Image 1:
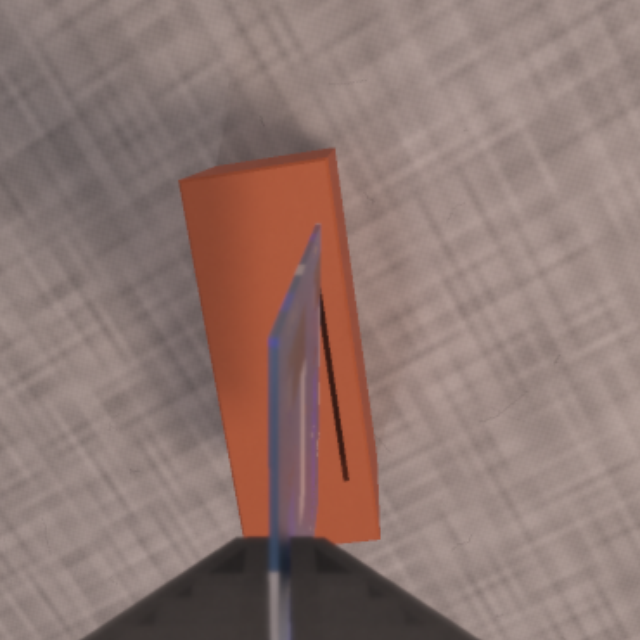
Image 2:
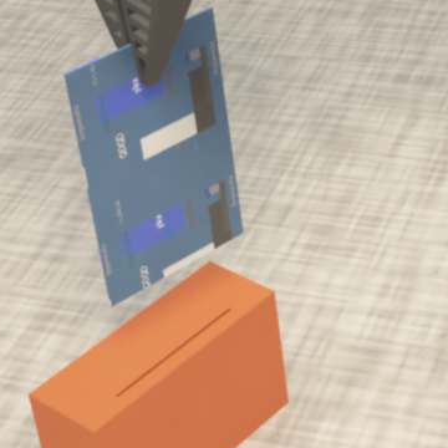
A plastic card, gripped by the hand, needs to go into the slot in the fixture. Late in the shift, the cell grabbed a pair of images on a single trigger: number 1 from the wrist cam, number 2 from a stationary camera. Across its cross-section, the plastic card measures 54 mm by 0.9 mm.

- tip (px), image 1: (317, 369)
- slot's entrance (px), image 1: (329, 365)
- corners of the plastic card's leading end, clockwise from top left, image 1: (316, 230), (321, 230), (318, 498), (313, 498)
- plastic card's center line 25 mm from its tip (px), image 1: (309, 412)
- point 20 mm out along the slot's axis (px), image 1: (325, 393)
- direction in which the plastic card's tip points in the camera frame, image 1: [0.09, -0.28, 0.96]
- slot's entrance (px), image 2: (175, 351)
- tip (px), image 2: (178, 268)
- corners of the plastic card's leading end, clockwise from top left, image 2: (113, 304), (238, 234), (240, 235), (115, 305)
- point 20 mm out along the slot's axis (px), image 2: (167, 304)
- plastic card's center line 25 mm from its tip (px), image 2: (168, 206)
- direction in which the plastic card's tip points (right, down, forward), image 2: [0.07, 0.84, 0.54]
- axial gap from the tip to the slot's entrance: 29.7 mm
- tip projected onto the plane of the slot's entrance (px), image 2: (190, 339)
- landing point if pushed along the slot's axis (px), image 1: (323, 332)
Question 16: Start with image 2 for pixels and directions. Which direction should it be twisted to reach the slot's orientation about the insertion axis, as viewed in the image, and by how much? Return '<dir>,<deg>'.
counterclockwise,9
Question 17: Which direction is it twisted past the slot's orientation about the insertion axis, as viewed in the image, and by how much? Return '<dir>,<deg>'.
clockwise,9
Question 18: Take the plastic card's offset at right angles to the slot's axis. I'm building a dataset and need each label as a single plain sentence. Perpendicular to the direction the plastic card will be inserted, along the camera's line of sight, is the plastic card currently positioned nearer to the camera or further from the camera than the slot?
It is positioned further from the camera.
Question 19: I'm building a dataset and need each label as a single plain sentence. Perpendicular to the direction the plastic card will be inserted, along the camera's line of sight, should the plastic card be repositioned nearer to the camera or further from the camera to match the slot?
It should be repositioned nearer to the camera.
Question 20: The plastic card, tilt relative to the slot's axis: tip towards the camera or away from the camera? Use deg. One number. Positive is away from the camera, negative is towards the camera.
0
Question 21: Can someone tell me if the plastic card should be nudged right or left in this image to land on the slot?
It should be nudged left.
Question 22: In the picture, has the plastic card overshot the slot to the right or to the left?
It has overshot to the right.
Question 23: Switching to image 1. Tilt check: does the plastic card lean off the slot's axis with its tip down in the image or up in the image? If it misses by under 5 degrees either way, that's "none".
none
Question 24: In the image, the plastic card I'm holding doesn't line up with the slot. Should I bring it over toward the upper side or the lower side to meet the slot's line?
lower
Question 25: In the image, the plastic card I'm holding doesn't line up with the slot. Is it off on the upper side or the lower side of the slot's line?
upper
